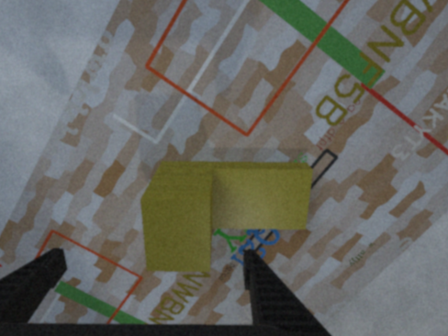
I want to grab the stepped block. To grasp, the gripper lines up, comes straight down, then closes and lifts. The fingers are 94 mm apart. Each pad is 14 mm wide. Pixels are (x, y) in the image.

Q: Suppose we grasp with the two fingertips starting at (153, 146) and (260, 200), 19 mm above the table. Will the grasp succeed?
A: No
